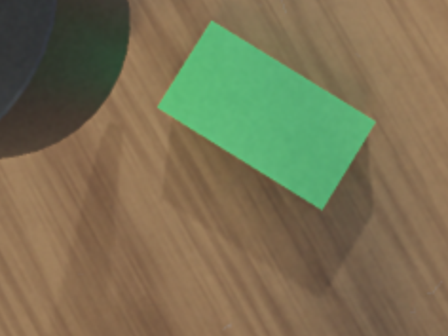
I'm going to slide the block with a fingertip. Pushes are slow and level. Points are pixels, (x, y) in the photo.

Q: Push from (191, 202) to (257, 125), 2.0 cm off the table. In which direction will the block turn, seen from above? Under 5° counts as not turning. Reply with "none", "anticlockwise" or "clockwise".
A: none
